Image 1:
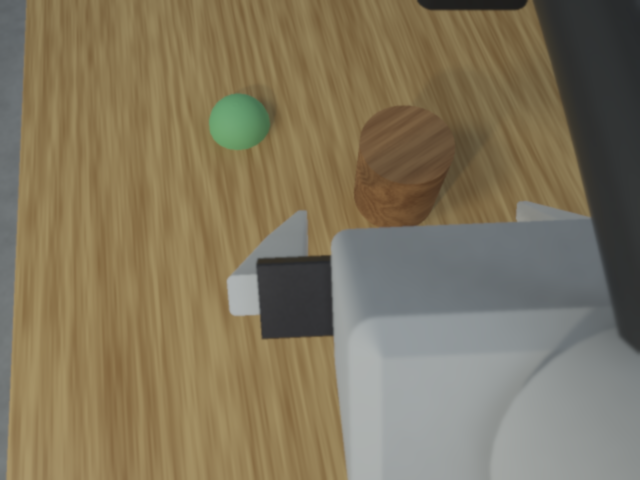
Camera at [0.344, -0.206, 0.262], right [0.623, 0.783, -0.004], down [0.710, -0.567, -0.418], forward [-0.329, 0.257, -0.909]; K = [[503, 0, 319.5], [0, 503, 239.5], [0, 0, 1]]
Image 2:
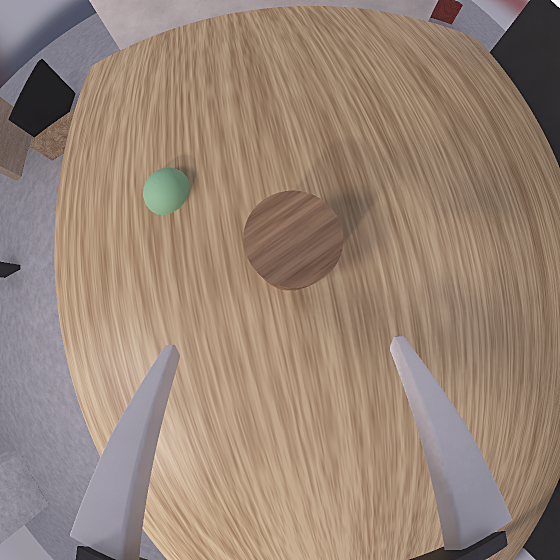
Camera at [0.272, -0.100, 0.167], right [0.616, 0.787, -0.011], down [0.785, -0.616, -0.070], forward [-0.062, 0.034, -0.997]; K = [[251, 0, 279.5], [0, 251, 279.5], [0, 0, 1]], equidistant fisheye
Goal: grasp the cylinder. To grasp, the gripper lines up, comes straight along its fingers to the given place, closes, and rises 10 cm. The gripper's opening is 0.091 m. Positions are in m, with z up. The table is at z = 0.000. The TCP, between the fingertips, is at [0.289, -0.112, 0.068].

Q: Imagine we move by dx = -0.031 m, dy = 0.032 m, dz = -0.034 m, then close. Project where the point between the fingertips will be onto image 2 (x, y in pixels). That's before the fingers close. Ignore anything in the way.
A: [295, 254]

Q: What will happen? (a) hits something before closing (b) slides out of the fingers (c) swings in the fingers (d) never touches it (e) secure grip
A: e

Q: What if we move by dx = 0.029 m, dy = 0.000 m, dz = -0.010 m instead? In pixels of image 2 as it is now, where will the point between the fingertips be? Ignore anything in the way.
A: [324, 393]

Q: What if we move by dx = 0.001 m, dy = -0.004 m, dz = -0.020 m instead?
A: [280, 348]
